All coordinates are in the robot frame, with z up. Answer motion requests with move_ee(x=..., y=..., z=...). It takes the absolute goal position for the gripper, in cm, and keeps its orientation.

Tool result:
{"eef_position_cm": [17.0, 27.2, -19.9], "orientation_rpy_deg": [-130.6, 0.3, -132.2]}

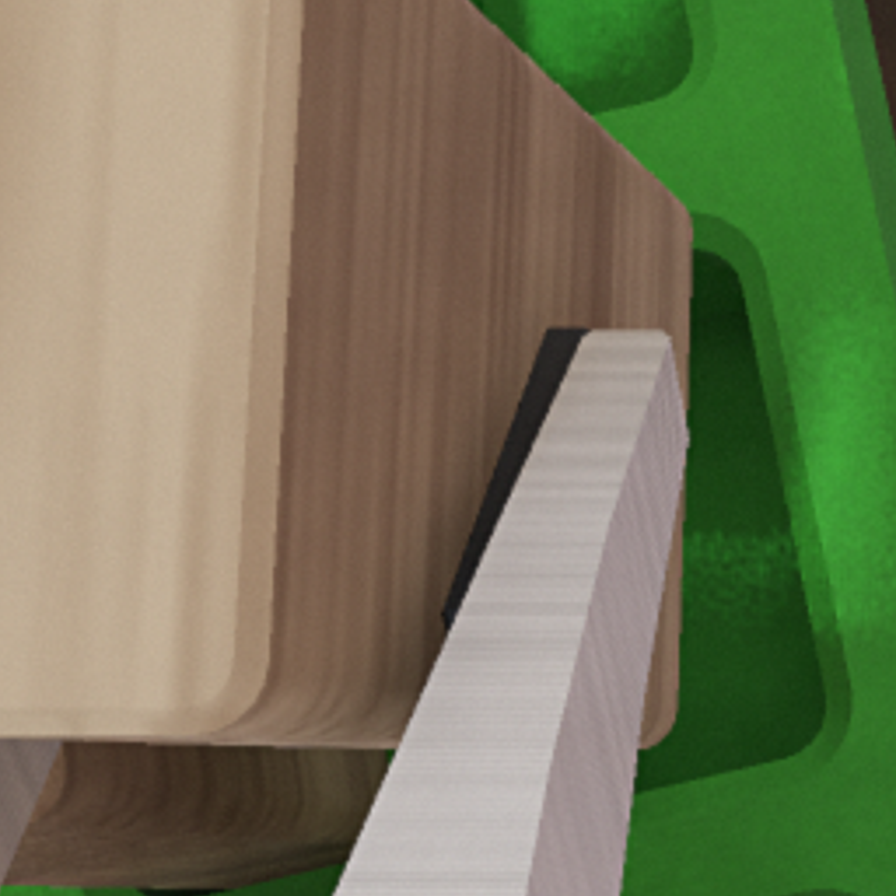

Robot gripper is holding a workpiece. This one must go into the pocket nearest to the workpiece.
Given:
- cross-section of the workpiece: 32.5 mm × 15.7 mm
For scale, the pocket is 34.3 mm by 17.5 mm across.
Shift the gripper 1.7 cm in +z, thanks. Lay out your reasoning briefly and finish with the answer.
Now at [17.0, 27.2, -19.9]
Move by [0.0, 0.0, 1.7]
x: 17.0 + 0.0 = 17.0
y: 27.2 + 0.0 = 27.2
z: -19.9 + 1.7 = -18.2
So: move_ee(x=17.0, y=27.2, z=-18.2)
